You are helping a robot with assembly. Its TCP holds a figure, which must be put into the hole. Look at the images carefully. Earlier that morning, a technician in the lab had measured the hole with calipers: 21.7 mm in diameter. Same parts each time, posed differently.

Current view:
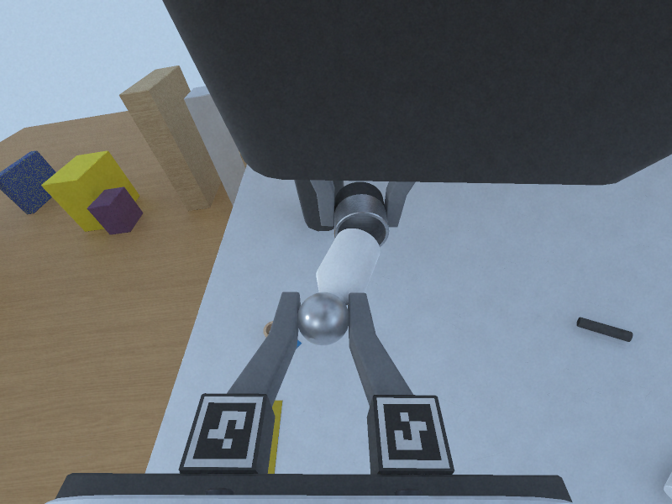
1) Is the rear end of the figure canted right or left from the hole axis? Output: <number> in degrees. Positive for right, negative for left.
-20
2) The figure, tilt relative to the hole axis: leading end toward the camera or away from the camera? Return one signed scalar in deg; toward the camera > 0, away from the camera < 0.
-3
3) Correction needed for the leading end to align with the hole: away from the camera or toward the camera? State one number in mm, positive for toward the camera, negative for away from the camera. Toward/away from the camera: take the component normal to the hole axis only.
0
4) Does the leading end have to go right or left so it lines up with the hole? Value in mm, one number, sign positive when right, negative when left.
2
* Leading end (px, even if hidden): (357, 246)
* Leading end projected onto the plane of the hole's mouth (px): (356, 235)

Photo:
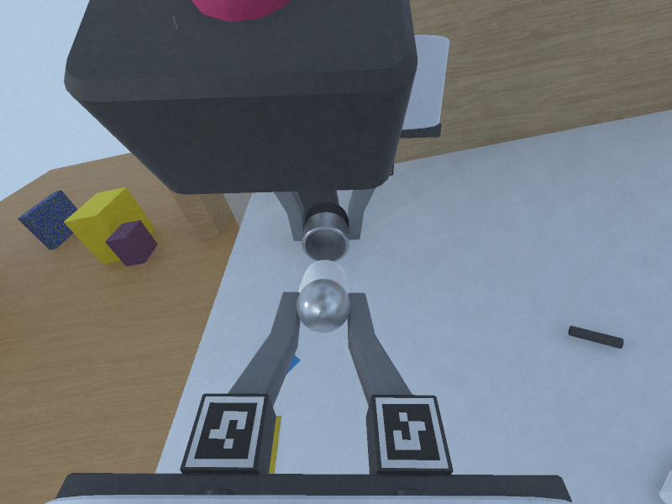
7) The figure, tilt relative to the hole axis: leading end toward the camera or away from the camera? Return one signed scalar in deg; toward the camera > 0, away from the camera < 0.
-33
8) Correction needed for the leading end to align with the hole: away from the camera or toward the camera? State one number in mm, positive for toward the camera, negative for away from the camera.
2
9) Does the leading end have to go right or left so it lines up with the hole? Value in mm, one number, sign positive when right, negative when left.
0
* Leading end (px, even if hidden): (324, 281)
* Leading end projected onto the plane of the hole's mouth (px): (326, 248)

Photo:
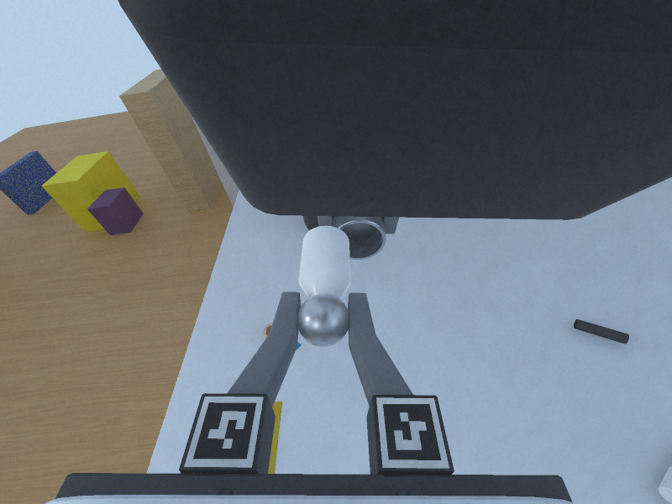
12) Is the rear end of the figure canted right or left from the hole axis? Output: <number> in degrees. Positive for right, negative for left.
0
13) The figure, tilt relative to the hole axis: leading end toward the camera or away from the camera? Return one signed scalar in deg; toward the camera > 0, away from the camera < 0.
0
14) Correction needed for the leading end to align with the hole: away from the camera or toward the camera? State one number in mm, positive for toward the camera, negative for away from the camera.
-5
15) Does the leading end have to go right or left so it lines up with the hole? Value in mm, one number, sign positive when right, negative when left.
15
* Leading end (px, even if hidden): (326, 242)
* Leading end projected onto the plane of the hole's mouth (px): (326, 234)

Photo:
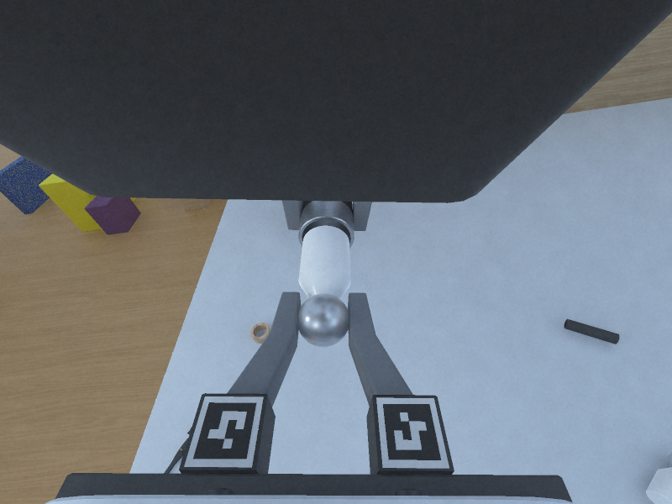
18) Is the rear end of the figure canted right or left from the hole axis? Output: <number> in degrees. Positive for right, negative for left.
0
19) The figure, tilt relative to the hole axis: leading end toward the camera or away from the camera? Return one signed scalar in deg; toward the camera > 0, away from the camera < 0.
0
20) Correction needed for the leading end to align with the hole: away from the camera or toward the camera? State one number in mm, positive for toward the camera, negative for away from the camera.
0
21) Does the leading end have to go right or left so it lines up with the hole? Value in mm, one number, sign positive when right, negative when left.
0
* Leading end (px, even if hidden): (326, 242)
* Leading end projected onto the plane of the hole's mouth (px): (326, 238)

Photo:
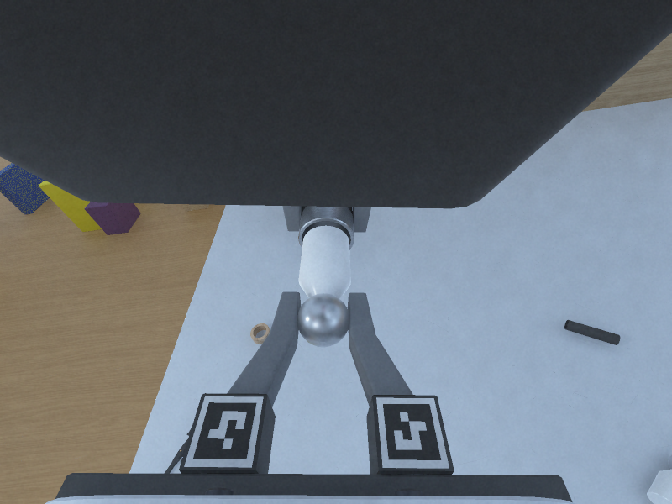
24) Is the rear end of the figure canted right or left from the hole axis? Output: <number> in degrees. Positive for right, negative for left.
0
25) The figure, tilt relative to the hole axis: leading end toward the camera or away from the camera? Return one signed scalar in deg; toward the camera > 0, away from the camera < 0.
0
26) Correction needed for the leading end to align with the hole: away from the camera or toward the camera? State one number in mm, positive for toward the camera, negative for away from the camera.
0
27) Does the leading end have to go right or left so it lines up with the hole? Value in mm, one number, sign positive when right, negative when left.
0
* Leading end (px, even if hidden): (326, 242)
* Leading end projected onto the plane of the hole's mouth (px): (326, 240)
